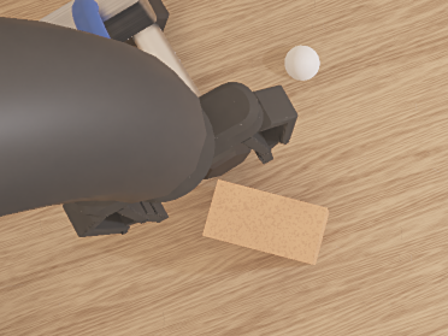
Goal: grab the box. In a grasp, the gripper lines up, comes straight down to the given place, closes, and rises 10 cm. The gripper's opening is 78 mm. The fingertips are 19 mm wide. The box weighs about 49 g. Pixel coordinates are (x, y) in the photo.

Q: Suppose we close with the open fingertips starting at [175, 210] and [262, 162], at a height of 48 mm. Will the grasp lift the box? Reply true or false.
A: false
